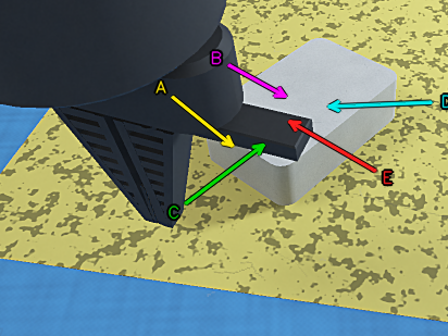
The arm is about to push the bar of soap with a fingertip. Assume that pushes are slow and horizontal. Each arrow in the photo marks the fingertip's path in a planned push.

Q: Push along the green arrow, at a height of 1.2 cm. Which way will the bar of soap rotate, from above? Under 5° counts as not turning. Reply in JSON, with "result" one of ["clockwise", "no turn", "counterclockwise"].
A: {"result": "no turn"}
